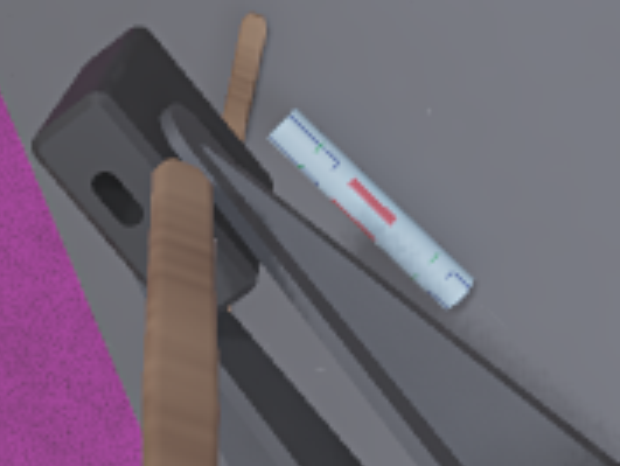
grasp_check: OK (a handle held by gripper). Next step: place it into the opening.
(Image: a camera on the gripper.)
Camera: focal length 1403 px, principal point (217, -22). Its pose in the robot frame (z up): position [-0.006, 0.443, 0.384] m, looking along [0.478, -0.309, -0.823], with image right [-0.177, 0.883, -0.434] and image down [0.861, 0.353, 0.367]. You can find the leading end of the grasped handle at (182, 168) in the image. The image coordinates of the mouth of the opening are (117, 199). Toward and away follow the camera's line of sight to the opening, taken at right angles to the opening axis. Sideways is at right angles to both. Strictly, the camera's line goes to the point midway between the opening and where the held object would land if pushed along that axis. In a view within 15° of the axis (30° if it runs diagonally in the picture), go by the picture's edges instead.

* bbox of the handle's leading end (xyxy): [165, 158, 200, 178]
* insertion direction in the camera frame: [0.10, -0.21, 0.97]
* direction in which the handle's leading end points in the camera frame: [-0.02, -0.36, 0.93]
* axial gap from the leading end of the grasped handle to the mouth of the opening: 7.5 mm
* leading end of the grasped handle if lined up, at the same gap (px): (109, 217)
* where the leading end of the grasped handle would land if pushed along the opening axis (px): (188, 151)
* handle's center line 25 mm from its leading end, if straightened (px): (159, 234)
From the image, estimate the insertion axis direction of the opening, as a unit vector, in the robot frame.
[0.26, -0.29, -0.92]
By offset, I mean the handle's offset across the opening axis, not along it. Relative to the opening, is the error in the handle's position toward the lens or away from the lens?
Toward the lens
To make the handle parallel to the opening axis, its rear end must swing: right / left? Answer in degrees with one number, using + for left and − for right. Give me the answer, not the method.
9
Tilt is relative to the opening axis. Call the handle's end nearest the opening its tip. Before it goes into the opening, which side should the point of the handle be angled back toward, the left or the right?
It should be angled back toward the right.
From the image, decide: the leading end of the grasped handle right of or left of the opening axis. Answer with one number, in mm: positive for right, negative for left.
7.4
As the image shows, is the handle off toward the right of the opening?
Yes
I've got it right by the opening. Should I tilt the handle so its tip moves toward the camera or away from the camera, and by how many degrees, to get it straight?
Tip away from the camera, 6°
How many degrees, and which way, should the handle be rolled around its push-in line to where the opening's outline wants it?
28° clockwise.
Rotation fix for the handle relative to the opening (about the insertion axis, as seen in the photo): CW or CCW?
CW
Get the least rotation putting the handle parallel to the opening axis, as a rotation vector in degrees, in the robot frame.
[8, -6, 4]
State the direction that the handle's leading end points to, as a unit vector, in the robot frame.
[0.14, -0.43, -0.89]
